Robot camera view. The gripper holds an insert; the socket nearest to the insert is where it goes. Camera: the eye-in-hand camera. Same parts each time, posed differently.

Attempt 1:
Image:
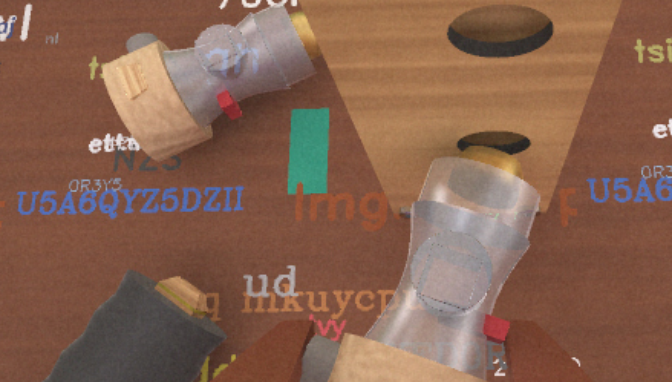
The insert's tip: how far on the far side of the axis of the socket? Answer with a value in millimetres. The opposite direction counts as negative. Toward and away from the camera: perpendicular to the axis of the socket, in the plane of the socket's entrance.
1.9
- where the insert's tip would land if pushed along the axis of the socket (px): [493, 147]

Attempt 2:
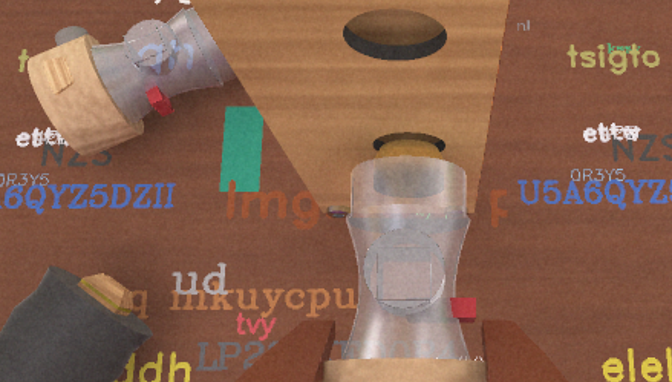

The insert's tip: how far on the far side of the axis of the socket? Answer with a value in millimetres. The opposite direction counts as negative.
0.0

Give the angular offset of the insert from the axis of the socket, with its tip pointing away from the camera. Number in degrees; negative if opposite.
0
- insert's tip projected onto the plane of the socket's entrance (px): [409, 145]

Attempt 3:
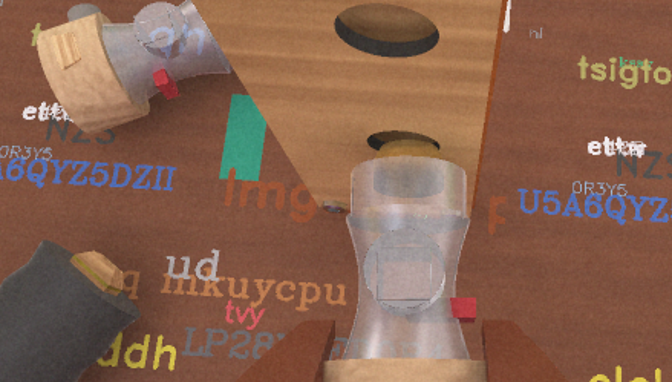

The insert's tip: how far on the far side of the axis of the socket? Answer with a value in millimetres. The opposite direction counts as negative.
1.2

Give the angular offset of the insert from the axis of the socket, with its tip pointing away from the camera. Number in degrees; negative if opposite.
0
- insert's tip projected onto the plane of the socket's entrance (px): [409, 147]

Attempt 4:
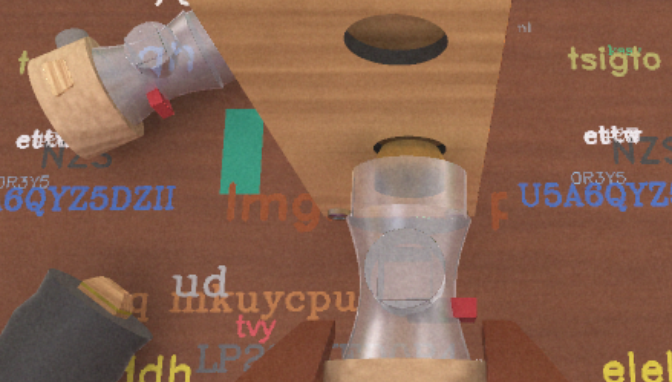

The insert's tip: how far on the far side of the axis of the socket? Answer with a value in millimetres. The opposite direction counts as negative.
0.0

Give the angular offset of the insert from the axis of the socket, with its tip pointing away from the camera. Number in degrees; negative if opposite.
0
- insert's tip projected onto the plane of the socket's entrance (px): [410, 149]

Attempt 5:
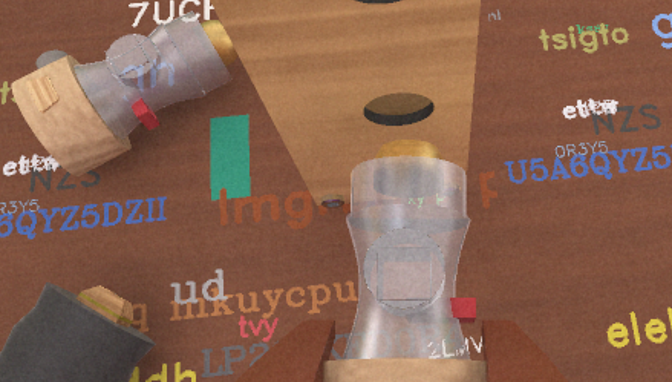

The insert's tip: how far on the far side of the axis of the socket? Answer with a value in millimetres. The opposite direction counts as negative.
-0.9

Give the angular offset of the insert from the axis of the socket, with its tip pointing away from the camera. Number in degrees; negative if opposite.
-4
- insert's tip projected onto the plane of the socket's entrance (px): [405, 107]
